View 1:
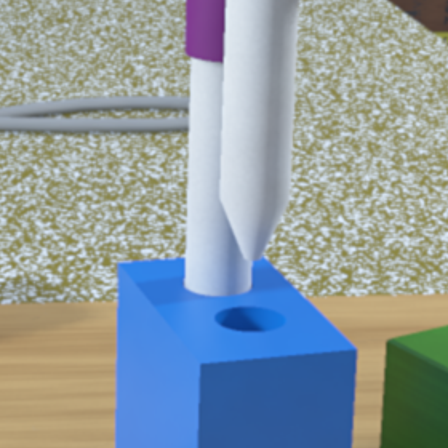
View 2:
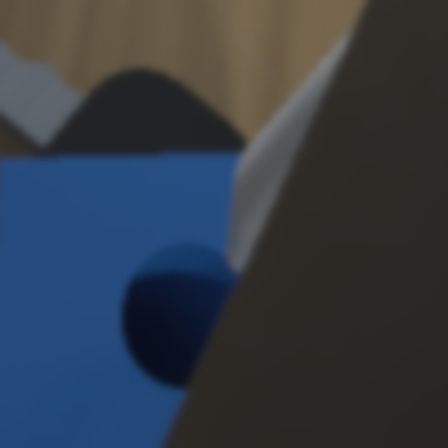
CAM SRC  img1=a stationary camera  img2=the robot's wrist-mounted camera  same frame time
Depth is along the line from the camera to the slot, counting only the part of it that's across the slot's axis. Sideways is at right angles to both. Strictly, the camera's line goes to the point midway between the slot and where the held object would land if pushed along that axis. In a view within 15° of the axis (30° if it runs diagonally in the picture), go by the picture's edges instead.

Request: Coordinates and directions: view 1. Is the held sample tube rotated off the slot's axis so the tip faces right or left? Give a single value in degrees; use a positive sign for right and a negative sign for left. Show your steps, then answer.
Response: Tip at (252, 257)
30 mm back along its center line: (259, 84)
If it were straight, that would be at (259, 84)
The difference has a component of 0.0 px right
At about 6.14 px/mm, that's 0.0 / 6.14 = 0.0 mm
Its tail end leans asin(0.0 / 30) = 0° that way
Final answer: 0
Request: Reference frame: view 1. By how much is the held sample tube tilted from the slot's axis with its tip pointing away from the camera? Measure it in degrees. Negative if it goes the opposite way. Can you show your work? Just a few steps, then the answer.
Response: If it were straight, the held sample tube would be seen about 71° from end-on
It's seen about 71° from end-on
Its tail end leans 71 - 71 = 0°
Final answer: 0
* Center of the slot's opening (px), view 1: (250, 319)
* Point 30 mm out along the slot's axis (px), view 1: (256, 149)
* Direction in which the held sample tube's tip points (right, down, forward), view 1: [-0.02, 0.94, 0.33]
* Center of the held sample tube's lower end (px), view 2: (242, 253)
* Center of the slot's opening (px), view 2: (187, 313)
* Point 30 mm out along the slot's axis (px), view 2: (346, 141)
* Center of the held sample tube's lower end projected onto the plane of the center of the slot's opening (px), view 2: (186, 313)
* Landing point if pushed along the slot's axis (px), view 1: (250, 319)
